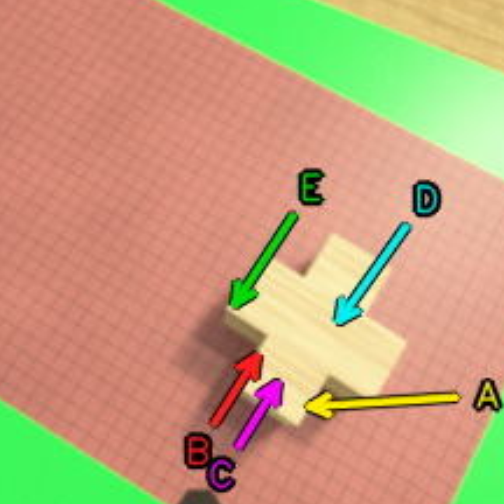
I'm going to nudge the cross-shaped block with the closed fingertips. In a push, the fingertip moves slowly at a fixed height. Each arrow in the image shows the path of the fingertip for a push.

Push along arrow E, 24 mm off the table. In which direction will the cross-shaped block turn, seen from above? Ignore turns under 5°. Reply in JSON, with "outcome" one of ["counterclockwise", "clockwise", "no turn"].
{"outcome": "counterclockwise"}
